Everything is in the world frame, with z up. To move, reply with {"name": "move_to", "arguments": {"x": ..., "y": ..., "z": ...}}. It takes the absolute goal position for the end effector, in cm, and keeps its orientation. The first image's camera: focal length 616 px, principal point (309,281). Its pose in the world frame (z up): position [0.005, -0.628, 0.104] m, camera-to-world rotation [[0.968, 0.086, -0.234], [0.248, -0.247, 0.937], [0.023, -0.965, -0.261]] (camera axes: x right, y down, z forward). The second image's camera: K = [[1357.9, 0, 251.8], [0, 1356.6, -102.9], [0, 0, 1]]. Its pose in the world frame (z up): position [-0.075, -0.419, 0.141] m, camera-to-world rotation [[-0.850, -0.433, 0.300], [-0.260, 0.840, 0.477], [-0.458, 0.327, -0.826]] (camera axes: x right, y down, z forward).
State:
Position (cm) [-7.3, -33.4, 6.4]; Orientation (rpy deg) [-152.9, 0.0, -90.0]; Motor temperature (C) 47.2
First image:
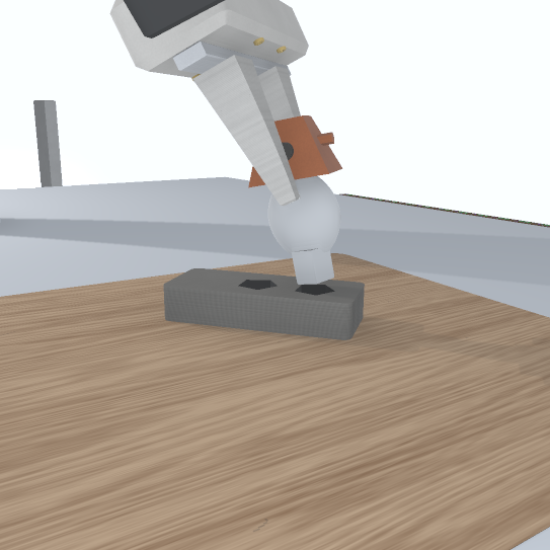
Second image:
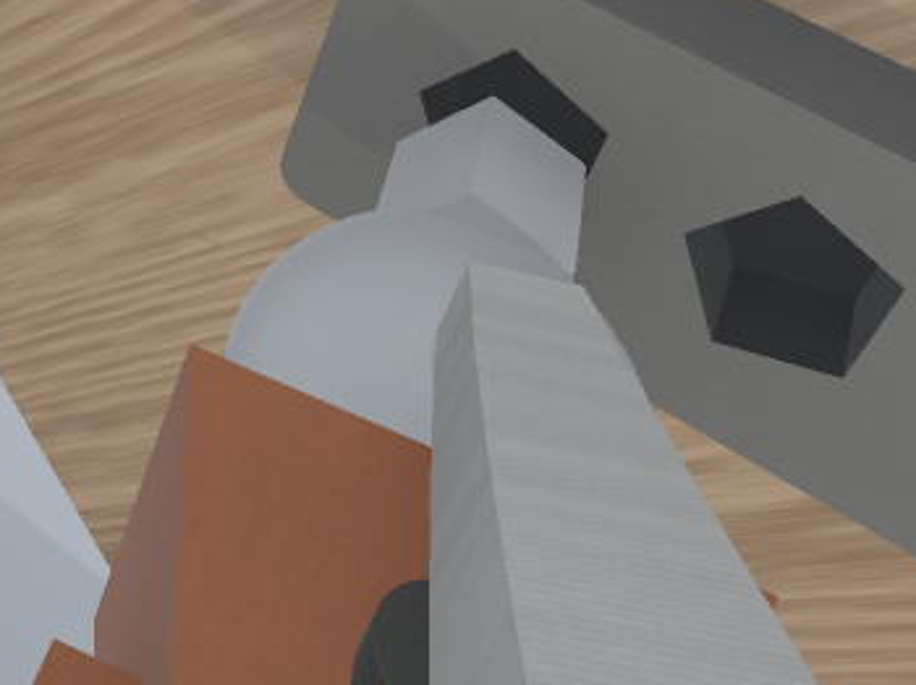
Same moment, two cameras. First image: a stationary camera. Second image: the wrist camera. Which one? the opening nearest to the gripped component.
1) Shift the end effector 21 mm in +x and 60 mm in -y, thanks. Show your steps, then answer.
Now at [-7.3, -33.4, 6.4]
Move by [2.1, -6.0, 0.0]
x: -7.3 + 2.1 = -5.2
y: -33.4 - 6.0 = -39.4
z: 6.4 + 0.0 = 6.4
Final answer: {"name": "move_to", "arguments": {"x": -5.2, "y": -39.4, "z": 6.4}}
